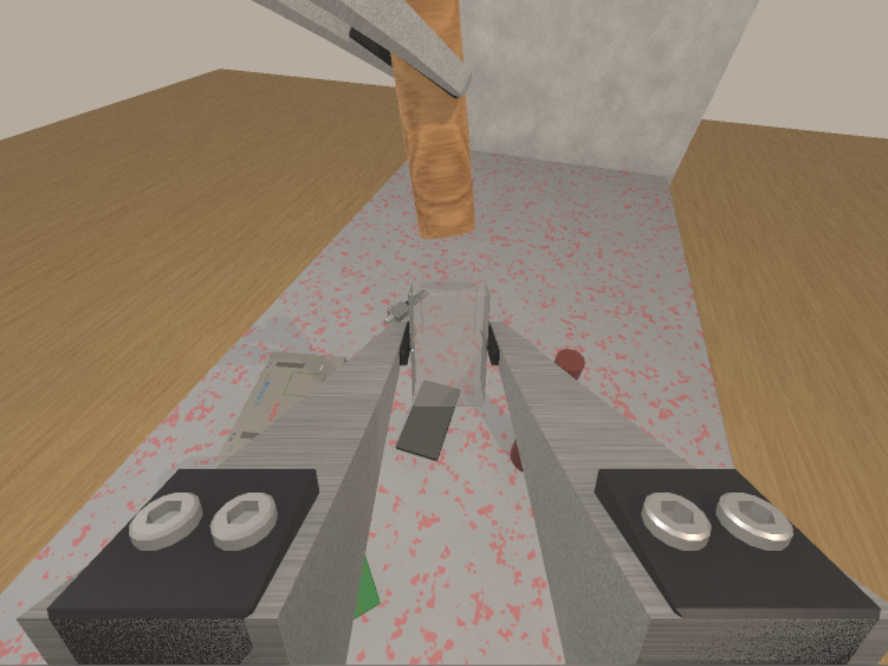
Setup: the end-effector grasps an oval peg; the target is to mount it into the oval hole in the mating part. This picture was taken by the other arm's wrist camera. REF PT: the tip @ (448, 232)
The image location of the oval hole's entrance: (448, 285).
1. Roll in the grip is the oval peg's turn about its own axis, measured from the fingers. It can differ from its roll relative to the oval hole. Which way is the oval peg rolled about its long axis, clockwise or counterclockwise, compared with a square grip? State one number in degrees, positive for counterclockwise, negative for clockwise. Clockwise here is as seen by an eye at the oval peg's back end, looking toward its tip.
-7.4
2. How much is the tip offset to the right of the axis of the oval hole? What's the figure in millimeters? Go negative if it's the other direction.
-0.4
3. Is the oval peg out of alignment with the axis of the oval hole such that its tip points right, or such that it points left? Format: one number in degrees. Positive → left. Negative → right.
-6.9
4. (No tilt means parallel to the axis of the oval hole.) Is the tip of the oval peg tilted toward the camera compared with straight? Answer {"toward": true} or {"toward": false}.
{"toward": false}
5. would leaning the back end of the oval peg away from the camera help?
yes
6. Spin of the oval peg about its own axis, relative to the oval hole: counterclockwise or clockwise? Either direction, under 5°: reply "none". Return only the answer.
counterclockwise
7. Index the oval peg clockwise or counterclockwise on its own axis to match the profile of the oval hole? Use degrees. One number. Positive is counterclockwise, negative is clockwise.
-11.9
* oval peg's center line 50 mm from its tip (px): (424, 29)
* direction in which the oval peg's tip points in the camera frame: [0.12, 0.83, 0.54]
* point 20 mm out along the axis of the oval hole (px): (449, 222)
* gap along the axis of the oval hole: 16.9 mm
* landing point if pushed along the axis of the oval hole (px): (447, 283)
